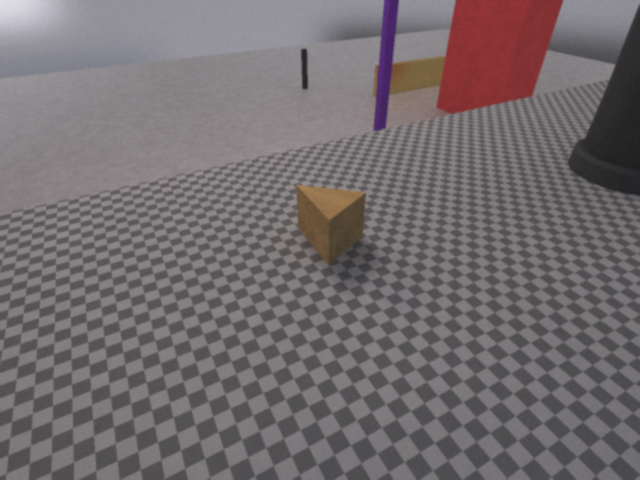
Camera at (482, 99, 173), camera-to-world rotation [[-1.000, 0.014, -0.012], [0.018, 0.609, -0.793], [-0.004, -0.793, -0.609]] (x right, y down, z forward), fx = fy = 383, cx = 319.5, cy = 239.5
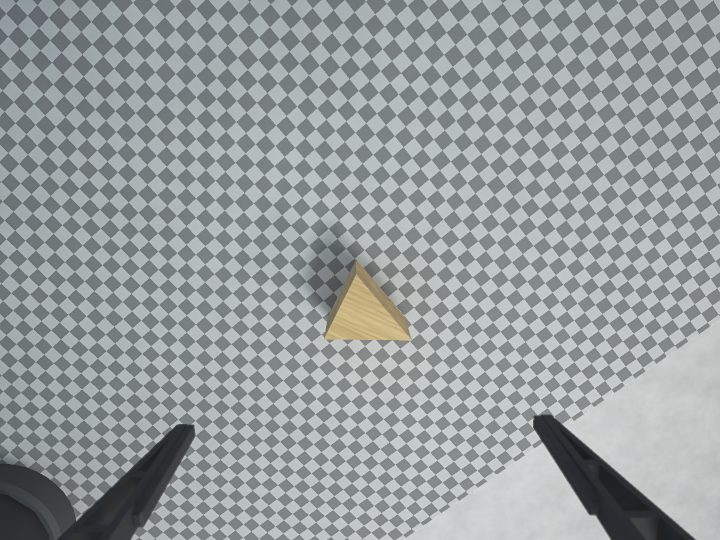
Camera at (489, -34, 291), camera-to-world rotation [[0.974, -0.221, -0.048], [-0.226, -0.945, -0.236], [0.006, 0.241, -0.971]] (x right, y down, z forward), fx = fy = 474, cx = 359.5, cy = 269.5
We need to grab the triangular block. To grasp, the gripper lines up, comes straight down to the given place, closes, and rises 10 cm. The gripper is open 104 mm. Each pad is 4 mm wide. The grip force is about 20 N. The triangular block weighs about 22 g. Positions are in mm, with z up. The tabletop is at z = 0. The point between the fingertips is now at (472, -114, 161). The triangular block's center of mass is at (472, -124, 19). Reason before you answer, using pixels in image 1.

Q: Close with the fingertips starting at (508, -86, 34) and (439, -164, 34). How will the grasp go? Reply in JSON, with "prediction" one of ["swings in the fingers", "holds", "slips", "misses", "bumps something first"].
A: Open fingertips: (272, 236) and (371, 174)
Their height above the table: 34 mm
Way in: clear.
The fingers overlap it by 3 mm from their tips.
Width at the pads: 28 mm
Once gripped, the pads press on it about 25° from head-on.
Weight: about 22 g
Center of mass: (329, 221), 2 mm horizontally from the middle of where it's gripped
The pads can hold that.
Answer: {"prediction": "holds"}
